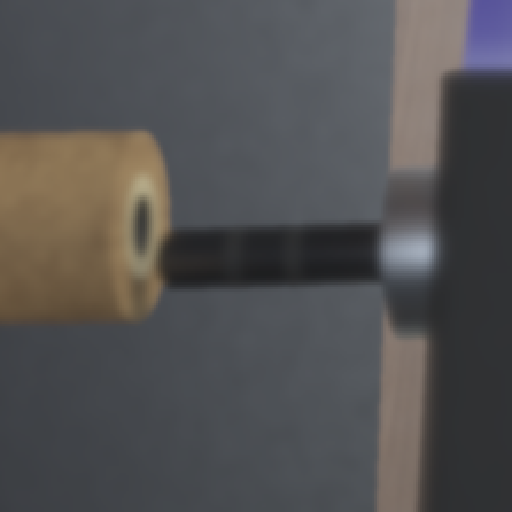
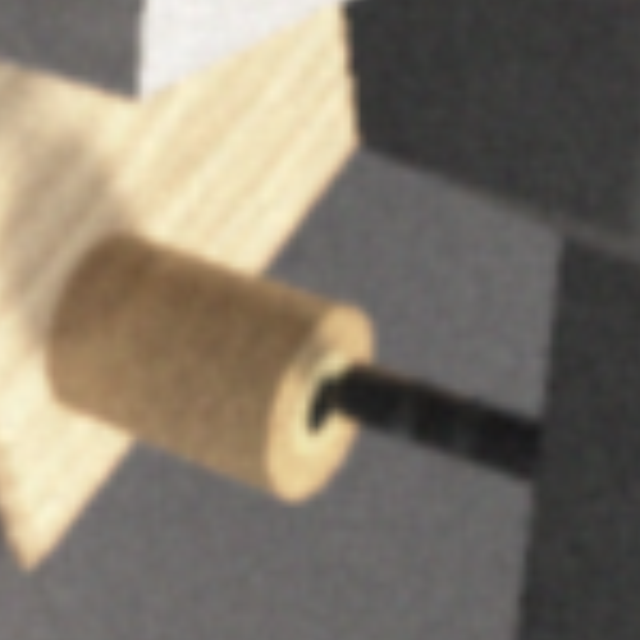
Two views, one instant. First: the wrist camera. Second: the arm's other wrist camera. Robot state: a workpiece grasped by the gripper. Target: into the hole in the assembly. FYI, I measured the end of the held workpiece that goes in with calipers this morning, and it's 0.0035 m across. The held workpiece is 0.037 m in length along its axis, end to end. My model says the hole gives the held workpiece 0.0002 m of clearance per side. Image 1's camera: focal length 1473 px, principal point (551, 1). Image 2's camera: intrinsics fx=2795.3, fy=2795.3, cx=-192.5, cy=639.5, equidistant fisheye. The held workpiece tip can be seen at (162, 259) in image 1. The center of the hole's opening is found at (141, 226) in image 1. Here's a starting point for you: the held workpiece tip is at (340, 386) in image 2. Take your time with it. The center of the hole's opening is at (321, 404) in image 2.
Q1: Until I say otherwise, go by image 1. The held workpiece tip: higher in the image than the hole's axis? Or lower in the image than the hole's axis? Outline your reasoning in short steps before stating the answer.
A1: Tip at (162, 259), hole at (141, 226)
Gap along the axis ≈ 1.4 mm
Pushed straight in, it lands at (139, 259)
Its miss has a component of 33.8 px down in the image
Scale that way ≈ 17.28 px/mm
Offset = 33.8 / 17.28 = 2.0 mm
=> lower
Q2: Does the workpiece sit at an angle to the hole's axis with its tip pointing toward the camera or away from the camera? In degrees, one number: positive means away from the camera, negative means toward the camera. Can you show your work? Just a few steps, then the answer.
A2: If it were straight, the workpiece would be seen about 73° from end-on
It's seen about 70° from end-on
Its back end leans 73 - 70 = 3° toward the camera, so its tip points away from the camera
=> 3
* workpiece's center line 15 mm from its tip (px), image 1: (416, 251)
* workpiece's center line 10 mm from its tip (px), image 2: (505, 441)
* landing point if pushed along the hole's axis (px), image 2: (319, 378)
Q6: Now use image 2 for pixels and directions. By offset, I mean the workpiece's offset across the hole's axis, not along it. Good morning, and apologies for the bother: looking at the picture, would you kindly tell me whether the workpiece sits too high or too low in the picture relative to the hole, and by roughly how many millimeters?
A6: Too high, by 1.3 mm
